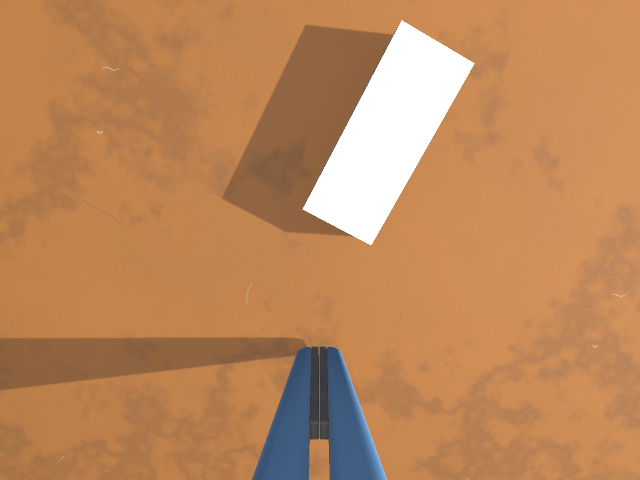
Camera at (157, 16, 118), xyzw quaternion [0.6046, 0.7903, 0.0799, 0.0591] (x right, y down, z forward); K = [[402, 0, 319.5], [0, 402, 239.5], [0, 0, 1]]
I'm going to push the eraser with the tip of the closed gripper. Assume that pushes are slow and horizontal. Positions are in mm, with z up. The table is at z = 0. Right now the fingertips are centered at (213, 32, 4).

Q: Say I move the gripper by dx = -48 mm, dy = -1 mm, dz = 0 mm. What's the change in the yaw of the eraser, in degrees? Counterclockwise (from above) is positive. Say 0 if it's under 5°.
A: 0

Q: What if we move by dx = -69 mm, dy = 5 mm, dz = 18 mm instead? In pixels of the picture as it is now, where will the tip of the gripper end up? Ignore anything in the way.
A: (416, 127)

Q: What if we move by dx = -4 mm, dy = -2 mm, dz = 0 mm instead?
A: (315, 339)

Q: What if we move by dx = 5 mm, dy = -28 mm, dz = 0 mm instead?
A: (226, 344)
